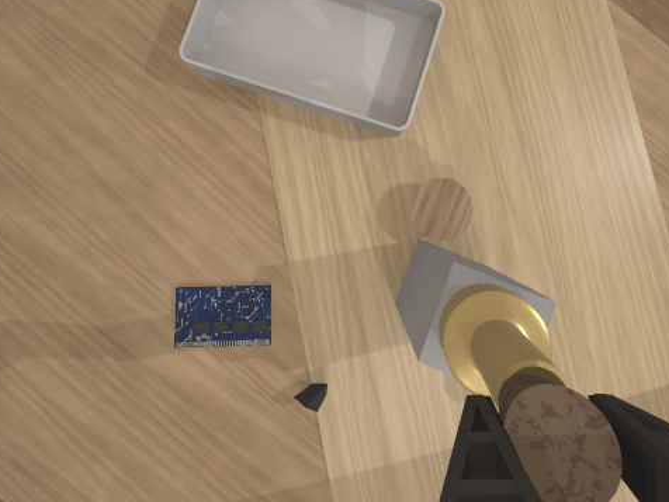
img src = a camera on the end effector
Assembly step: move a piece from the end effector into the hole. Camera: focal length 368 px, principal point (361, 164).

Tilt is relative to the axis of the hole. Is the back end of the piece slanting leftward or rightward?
It slants leftward.
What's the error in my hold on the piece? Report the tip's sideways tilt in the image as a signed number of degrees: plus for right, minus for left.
9°
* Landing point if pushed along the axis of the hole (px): (525, 401)
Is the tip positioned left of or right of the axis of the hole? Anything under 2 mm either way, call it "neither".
Left
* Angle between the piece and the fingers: 28°
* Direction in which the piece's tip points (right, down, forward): [0.26, 0.40, 0.88]
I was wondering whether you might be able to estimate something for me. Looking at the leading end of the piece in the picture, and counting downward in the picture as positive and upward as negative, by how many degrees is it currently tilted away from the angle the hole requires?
+16°
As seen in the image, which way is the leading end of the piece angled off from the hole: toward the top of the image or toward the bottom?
bottom
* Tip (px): (528, 405)
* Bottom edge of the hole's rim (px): (538, 436)
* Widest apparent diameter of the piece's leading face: 70 px
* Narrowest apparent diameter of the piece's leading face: 56 px
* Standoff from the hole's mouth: 2.8 mm
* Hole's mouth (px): (536, 400)
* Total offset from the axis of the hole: 3.5 mm
